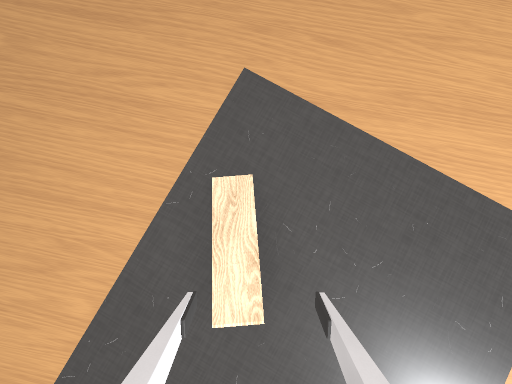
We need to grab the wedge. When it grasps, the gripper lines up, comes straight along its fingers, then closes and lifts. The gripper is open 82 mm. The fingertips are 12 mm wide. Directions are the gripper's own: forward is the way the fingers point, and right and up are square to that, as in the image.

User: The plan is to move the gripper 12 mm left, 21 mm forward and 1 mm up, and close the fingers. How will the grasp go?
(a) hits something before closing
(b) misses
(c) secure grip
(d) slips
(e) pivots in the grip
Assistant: c

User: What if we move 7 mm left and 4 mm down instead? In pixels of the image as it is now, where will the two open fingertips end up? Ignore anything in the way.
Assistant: (187, 304) and (304, 305)

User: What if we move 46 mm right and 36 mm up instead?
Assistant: (263, 249) and (385, 249)

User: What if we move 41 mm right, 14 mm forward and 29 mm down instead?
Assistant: (256, 322) and (363, 323)

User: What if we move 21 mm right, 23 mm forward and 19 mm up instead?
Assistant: (230, 259) and (336, 259)

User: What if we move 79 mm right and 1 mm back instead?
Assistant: (310, 300) and (429, 300)

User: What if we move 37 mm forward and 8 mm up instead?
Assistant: (207, 264) and (305, 264)
